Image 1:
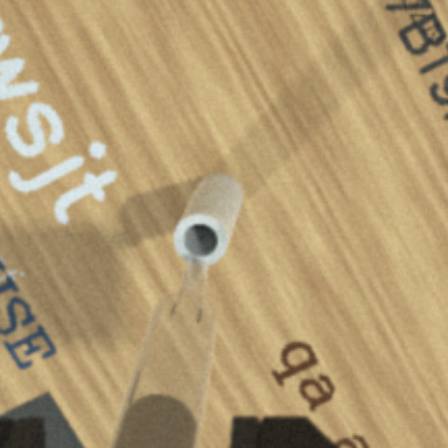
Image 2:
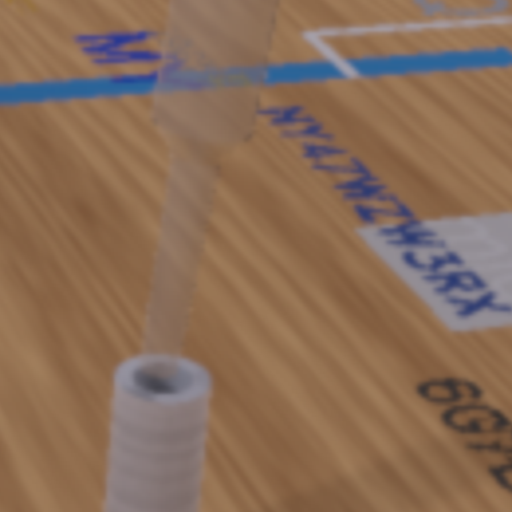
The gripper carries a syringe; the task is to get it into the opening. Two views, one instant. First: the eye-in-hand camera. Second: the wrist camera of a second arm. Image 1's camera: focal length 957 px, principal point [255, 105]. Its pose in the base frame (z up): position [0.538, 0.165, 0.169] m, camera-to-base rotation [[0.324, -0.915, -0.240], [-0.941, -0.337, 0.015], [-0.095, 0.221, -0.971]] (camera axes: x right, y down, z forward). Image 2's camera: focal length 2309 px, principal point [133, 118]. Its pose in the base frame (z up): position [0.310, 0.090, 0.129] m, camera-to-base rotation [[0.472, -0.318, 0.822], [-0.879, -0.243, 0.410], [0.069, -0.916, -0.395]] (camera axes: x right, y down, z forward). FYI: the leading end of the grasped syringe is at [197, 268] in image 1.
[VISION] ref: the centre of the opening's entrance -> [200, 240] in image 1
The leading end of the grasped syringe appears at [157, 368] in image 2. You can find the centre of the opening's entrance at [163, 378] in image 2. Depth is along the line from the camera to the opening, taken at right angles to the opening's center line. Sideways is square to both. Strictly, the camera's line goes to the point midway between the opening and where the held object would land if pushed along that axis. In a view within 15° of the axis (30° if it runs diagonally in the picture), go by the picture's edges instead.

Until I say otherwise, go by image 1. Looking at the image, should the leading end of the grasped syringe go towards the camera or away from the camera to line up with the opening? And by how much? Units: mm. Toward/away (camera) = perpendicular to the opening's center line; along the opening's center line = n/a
3 mm towards
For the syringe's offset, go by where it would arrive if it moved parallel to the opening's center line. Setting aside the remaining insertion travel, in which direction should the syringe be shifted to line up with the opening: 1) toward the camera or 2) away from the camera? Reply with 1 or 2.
1
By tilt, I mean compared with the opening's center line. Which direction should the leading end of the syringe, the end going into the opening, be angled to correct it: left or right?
right
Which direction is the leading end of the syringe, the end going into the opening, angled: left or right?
left
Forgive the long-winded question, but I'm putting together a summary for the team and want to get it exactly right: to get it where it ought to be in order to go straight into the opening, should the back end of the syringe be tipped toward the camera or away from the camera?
Away
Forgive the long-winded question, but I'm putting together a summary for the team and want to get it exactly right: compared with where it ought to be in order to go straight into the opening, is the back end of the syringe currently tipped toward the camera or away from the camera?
Toward
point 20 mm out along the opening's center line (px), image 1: [179, 290]
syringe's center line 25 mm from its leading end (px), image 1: [183, 325]
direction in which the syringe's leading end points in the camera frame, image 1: [0.01, -0.14, 0.99]
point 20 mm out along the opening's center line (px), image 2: [179, 181]
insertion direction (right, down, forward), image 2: [-0.07, 0.92, 0.39]
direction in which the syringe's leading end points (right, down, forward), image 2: [-0.16, 0.93, 0.33]
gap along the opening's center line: 3 mm
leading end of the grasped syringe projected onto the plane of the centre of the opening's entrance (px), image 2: [155, 397]
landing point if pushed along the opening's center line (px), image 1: [200, 261]
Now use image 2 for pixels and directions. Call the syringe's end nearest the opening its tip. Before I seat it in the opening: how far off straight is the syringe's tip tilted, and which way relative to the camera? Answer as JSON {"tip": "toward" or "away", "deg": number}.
{"tip": "toward", "deg": 4.0}
